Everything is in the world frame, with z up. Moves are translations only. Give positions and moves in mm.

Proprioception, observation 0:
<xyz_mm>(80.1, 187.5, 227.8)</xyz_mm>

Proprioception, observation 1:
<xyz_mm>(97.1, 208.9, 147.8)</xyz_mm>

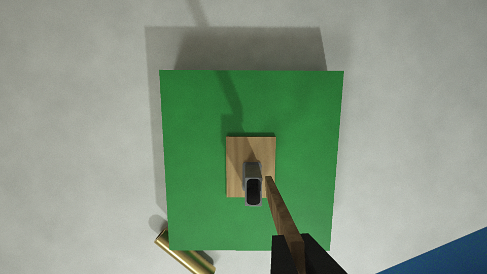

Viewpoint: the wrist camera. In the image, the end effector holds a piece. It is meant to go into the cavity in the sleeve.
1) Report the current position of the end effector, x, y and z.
(97.1, 208.9, 147.8)

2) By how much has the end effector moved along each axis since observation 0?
(17.0, 21.4, -80.0)
